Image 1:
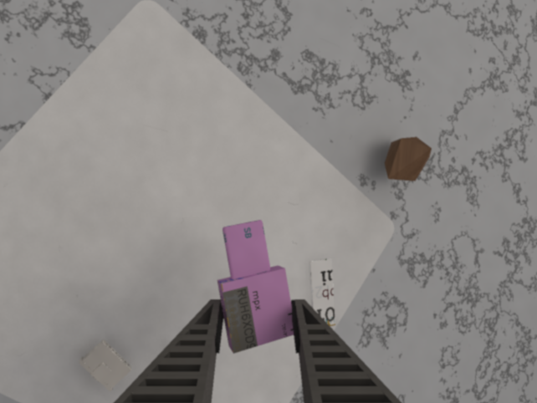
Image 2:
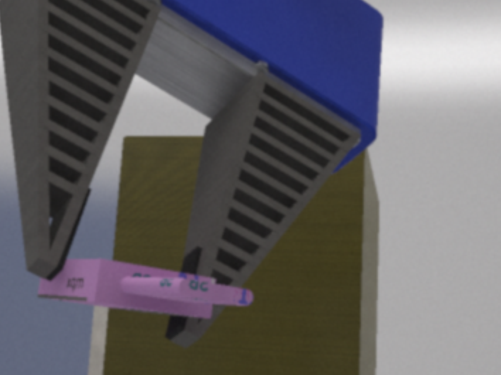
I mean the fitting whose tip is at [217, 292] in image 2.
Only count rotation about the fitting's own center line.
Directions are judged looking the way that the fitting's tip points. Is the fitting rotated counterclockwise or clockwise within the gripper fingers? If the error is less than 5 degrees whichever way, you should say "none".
clockwise

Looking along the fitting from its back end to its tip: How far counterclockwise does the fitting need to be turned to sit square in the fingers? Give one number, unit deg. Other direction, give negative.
18

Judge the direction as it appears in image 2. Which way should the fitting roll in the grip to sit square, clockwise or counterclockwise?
clockwise
